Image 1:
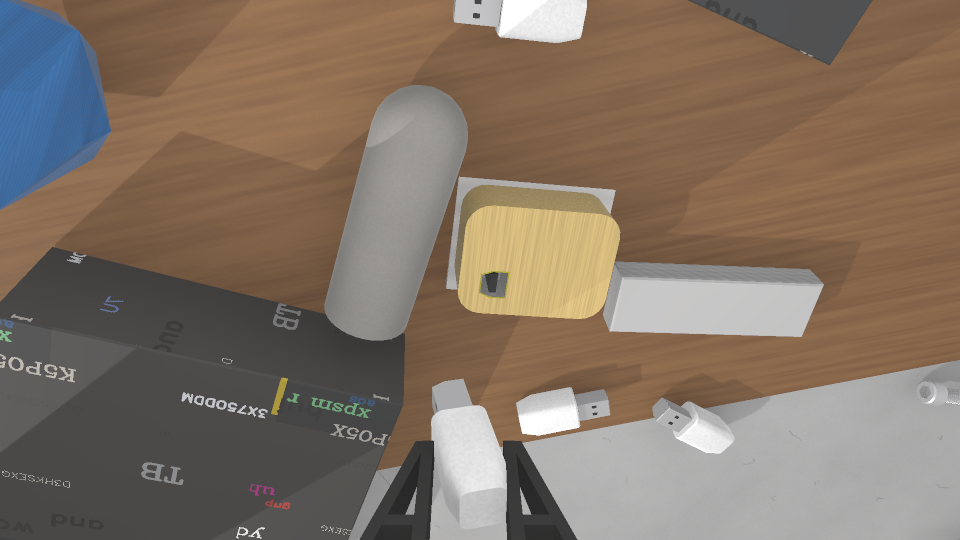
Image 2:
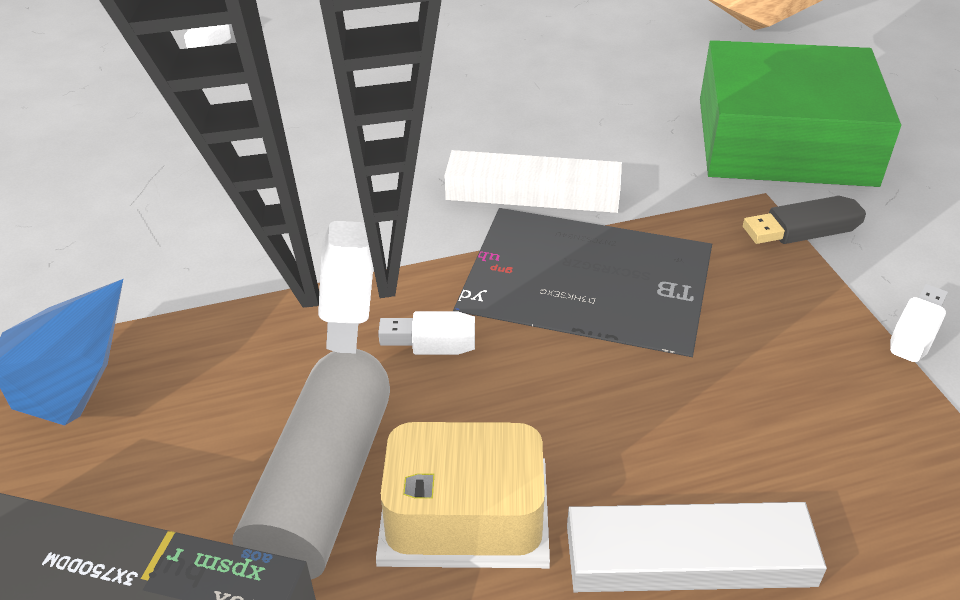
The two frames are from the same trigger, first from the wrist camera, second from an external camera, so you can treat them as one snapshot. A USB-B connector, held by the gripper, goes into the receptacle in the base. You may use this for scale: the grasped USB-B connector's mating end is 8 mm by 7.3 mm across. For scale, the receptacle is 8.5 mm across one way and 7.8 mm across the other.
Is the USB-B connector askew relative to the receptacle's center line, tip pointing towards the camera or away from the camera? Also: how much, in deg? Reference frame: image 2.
3° away
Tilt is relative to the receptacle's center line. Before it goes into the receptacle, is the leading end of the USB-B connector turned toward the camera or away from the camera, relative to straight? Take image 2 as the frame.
away
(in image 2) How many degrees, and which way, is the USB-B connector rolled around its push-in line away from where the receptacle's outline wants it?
6° counterclockwise.
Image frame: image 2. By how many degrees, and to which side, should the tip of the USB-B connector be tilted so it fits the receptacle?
8° to the right
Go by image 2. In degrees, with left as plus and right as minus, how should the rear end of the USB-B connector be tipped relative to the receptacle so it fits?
+8°
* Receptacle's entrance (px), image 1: [493, 284]
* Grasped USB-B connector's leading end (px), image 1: [447, 393]
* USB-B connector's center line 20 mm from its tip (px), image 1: [466, 455]
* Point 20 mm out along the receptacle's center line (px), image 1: [501, 317]
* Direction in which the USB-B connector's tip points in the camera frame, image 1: [-0.22, -0.48, 0.85]
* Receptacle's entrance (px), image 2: [418, 485]
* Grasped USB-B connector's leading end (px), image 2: [341, 342]
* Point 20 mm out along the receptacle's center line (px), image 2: [415, 437]
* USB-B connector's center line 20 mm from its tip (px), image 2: [345, 281]
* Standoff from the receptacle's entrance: 55 mm
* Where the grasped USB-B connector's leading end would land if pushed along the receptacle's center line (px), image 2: [360, 487]
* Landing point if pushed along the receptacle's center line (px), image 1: [438, 283]
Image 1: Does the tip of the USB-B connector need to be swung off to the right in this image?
Yes.
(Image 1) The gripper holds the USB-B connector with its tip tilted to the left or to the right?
The tip is tilted to the left.
